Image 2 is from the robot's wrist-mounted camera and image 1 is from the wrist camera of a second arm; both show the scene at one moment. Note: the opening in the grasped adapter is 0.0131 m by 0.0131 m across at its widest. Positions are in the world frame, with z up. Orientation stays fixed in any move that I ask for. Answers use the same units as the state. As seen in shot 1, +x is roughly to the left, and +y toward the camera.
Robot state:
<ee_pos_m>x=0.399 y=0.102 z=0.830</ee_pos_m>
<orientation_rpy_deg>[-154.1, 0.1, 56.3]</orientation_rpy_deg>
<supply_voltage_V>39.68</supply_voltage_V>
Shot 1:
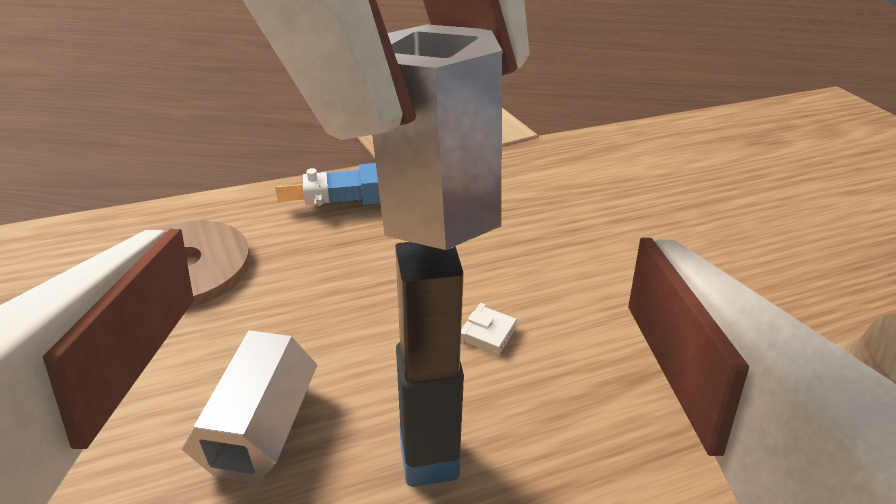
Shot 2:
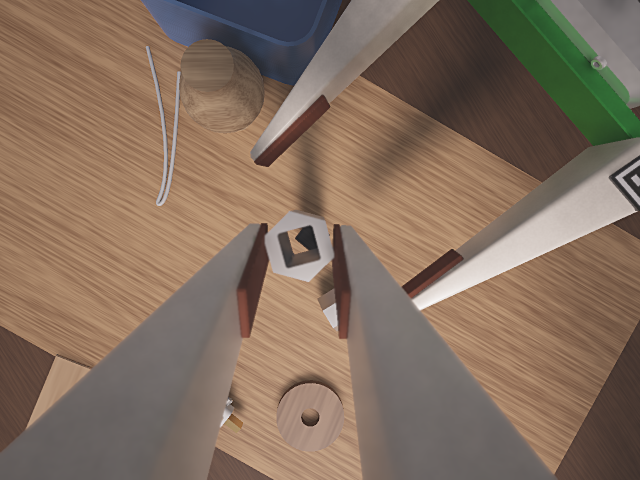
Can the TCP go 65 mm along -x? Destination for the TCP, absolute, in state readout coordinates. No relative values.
x=0.334 y=0.102 z=0.830
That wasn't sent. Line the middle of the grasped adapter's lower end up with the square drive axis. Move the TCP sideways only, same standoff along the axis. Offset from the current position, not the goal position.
x=0.002 y=0.004 z=0.000
